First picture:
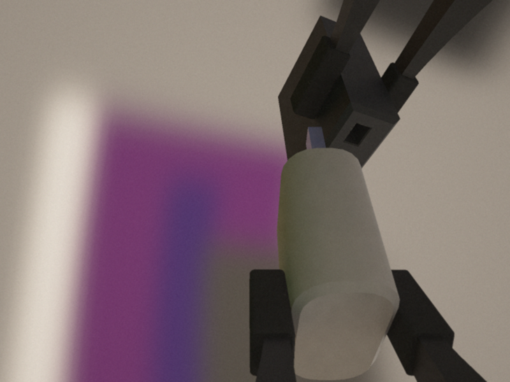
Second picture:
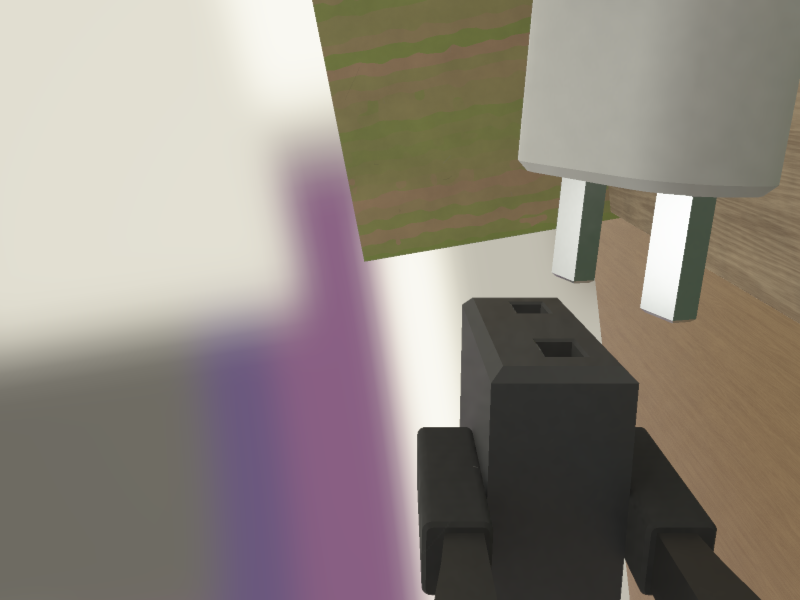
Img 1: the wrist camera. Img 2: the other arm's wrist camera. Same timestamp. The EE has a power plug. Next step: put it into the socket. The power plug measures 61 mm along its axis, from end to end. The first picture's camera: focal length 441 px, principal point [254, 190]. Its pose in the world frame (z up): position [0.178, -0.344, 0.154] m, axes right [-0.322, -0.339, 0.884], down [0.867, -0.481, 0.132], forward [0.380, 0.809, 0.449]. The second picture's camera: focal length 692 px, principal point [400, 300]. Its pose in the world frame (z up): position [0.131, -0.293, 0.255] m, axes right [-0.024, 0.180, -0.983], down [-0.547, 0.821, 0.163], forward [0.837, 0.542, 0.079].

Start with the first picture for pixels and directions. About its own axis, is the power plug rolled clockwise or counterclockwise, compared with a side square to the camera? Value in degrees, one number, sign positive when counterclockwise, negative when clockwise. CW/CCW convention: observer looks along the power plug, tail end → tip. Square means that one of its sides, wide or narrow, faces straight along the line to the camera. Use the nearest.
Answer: -13
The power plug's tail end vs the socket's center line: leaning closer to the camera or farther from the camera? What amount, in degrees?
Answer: closer, 3 deg
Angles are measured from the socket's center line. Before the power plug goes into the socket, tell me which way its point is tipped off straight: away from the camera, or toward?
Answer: Away
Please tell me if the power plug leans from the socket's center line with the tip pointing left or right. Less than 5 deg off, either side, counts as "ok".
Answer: ok
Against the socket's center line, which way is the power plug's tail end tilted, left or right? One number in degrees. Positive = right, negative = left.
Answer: -1
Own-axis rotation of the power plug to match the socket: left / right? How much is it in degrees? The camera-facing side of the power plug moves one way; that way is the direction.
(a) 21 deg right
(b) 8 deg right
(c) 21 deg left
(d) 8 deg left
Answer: a
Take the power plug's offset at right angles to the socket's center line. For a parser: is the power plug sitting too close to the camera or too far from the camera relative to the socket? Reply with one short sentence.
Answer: It is too close to the camera.
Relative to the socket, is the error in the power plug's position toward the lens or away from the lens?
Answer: Toward the lens
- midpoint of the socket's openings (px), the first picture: [339, 159]
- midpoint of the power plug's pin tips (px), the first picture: [309, 162]
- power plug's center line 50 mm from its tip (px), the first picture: [331, 297]
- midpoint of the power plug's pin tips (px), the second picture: [615, 296]
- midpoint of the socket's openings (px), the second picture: [543, 325]
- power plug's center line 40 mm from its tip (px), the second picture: [654, 11]
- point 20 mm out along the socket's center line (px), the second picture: [550, 190]
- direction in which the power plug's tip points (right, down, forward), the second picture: [-0.05, 0.96, 0.26]
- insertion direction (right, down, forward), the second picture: [0.00, 0.97, 0.23]
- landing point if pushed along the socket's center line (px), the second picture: [613, 322]
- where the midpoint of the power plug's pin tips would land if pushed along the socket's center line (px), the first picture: [308, 154]
